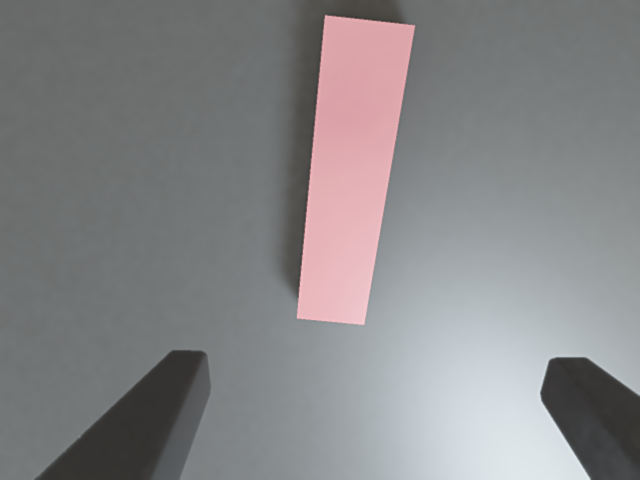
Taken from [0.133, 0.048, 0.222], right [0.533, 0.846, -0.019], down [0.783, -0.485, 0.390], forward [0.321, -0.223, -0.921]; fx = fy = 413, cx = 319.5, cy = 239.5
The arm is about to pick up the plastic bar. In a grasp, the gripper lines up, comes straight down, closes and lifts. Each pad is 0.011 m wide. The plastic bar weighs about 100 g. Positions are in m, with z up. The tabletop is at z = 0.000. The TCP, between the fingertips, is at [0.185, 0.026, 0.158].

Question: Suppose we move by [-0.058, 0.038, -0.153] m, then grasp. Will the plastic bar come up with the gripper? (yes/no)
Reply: yes

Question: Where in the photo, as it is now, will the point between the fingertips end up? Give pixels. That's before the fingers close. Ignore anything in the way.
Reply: [352, 32]

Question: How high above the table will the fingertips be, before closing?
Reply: 0.006 m

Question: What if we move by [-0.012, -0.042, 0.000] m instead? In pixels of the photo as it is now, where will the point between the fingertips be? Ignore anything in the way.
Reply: [170, 418]

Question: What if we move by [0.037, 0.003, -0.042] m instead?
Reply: [426, 357]
